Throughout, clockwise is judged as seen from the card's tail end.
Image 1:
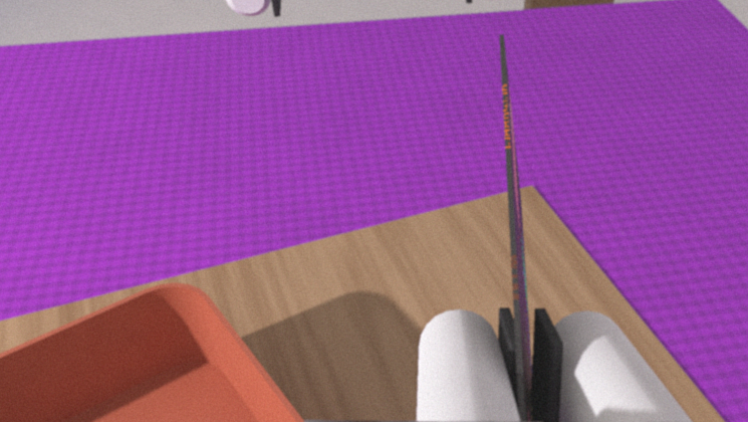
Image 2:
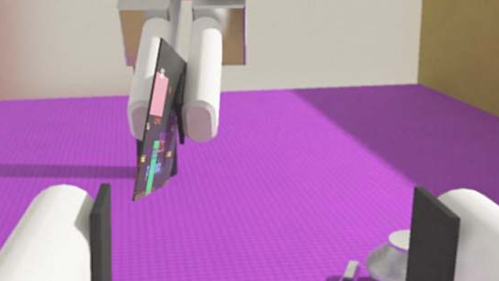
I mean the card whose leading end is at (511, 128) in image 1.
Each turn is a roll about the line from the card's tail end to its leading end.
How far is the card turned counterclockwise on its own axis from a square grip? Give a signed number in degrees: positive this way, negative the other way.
10
